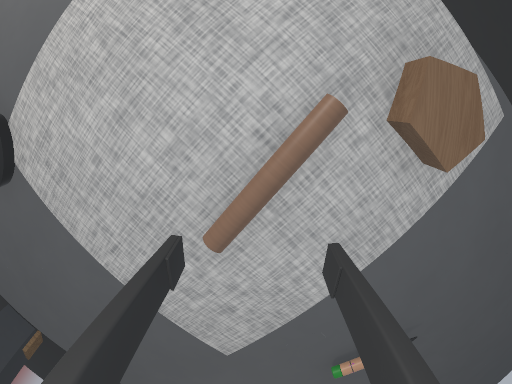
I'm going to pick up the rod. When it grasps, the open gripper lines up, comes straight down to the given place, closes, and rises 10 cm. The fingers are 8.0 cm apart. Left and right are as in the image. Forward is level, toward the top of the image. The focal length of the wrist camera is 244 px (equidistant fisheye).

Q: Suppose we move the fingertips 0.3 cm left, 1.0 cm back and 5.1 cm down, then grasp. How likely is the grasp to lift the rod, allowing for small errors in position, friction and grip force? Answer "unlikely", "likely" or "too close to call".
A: likely

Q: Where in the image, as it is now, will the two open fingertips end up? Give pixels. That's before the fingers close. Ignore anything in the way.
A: [200, 227] and [304, 232]

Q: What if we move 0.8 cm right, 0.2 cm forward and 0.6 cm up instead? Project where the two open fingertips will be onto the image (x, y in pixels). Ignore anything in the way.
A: [194, 255] and [341, 260]

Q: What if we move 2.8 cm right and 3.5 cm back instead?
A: [234, 299] and [356, 299]
